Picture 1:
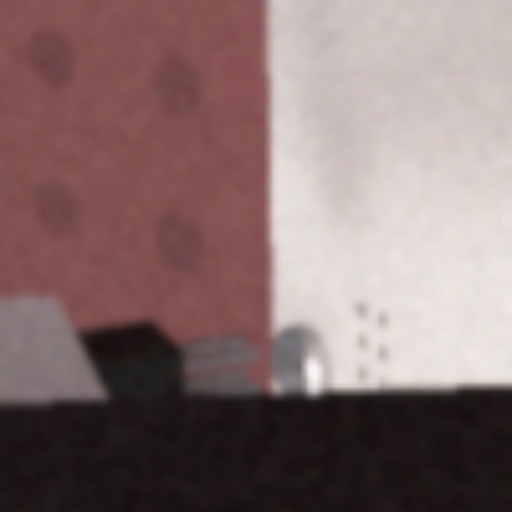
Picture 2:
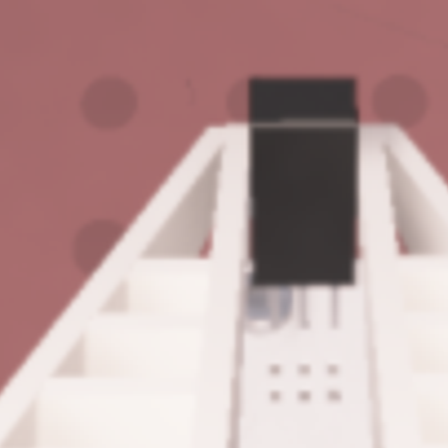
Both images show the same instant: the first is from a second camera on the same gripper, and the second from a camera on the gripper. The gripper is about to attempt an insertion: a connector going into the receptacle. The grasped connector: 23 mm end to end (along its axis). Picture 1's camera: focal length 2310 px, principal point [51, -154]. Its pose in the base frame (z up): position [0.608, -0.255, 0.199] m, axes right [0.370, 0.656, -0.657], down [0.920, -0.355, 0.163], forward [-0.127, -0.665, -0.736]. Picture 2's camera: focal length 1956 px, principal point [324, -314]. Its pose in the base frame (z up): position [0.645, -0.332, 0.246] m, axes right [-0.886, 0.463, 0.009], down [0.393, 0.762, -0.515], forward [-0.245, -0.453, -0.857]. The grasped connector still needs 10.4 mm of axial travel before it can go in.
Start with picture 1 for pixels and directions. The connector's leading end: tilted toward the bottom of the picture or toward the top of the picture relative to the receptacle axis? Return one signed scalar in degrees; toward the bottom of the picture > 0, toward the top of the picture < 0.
5
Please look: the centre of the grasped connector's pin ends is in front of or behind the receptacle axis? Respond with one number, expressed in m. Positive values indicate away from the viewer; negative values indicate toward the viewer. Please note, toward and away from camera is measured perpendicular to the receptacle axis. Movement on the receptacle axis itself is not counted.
-0.0001
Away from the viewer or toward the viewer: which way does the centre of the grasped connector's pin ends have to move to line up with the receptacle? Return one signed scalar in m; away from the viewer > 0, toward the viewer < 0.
0.0001
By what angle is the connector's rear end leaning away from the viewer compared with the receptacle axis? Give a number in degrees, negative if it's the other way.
11
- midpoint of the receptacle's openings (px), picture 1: [370, 347]
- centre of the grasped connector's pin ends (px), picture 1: [251, 380]
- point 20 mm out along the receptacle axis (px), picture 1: [133, 412]
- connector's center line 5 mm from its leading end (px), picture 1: [184, 391]
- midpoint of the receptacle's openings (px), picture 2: [304, 381]
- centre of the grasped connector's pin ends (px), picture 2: [304, 315]
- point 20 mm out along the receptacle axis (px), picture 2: [304, 247]
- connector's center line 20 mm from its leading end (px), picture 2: [303, 131]
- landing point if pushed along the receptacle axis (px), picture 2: [304, 382]
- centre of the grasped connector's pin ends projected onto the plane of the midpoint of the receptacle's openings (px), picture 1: [371, 347]
